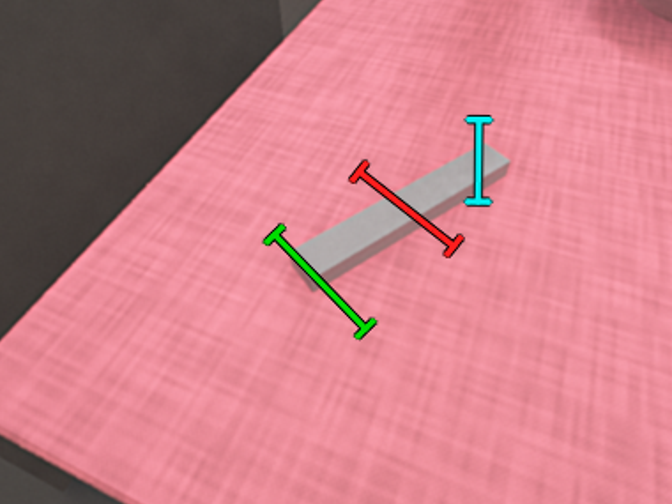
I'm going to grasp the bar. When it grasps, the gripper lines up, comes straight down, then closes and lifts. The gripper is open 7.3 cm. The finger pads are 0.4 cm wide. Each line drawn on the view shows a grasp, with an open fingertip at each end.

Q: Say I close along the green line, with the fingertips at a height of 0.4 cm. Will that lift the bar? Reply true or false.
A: true
